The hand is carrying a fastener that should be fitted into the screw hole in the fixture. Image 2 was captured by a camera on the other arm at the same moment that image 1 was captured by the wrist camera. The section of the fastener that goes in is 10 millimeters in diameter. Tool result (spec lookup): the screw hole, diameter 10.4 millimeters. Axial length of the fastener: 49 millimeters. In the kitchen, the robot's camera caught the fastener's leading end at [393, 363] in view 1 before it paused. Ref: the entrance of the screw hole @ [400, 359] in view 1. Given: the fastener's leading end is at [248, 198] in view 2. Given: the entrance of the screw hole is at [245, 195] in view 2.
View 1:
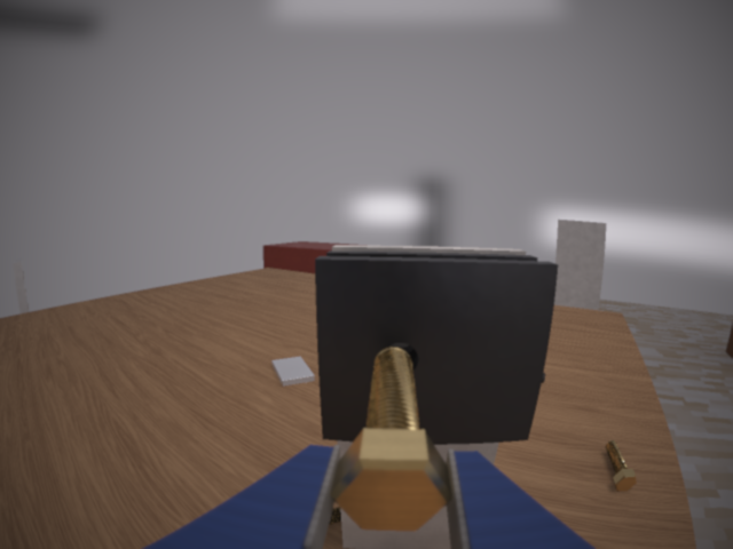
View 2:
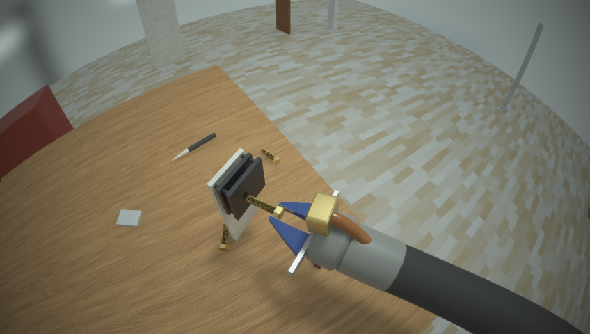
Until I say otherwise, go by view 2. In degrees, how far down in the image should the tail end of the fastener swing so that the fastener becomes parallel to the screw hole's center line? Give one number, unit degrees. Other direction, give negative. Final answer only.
1
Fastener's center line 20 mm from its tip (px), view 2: [261, 204]
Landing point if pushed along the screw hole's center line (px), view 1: [393, 353]
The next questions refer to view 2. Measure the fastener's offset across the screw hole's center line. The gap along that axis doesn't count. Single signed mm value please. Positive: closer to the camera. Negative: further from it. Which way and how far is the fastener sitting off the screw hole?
2.6
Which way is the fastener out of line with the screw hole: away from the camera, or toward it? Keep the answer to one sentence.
It is out of line toward the camera.
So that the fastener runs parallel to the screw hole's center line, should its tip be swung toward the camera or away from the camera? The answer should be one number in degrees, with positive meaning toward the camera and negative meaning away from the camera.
-1
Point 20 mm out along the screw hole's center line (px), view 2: [257, 202]
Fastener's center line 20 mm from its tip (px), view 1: [392, 402]
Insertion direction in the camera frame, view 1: [0.09, -0.17, 0.98]
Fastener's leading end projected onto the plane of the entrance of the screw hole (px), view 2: [243, 195]
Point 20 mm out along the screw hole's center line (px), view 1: [400, 394]
